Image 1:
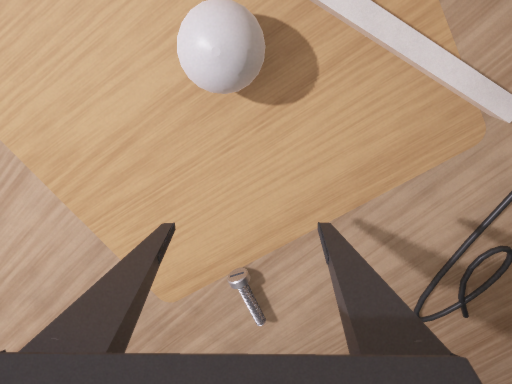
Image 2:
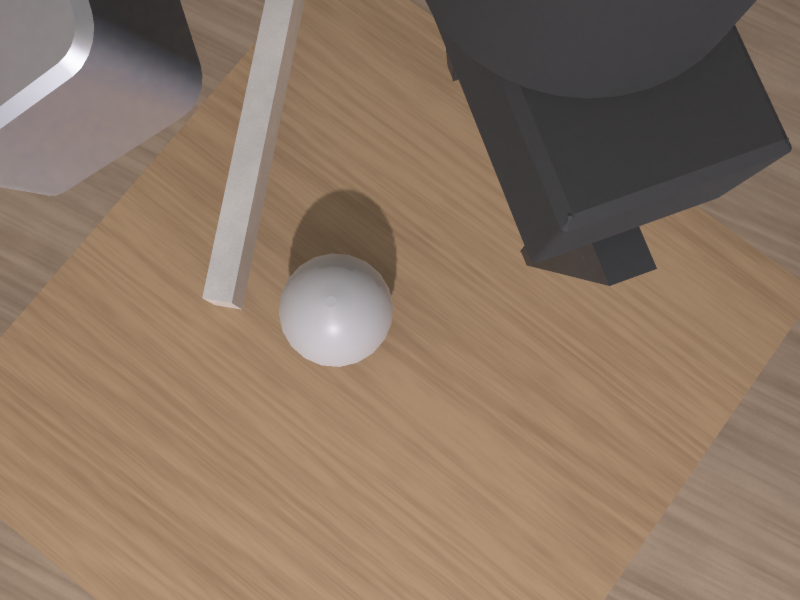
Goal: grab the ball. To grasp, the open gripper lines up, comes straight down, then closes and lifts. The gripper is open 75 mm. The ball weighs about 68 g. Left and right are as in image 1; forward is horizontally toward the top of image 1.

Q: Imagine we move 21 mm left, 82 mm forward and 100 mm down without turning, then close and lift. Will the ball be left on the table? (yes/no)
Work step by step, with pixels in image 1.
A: Open fingertips: [167, 46] and [276, 44]
Their height above the table: 29 mm
Way in: clear.
The fingers overlap it by 31 mm from their tips.
Width at the pads: 59 mm
Once gripped, the pads press on it head-on.
Weight: about 68 g
Center of mass: [221, 48], 2 mm horizontally from the middle of where it's gripped
The pads can hold that.
Answer: no

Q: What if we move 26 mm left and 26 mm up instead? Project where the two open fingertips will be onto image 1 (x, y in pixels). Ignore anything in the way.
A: [105, 254] and [267, 253]

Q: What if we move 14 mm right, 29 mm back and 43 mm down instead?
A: [214, 228] and [325, 228]

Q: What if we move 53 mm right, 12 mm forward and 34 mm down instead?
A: [273, 179] and [399, 178]

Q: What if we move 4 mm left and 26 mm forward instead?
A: [161, 179] and [313, 178]

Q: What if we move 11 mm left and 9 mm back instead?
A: [156, 239] and [295, 239]

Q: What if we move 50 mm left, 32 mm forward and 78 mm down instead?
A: [125, 126] and [232, 125]

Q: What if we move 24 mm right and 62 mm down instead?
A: [231, 179] and [340, 178]

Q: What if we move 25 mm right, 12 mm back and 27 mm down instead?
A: [228, 219] and [350, 219]
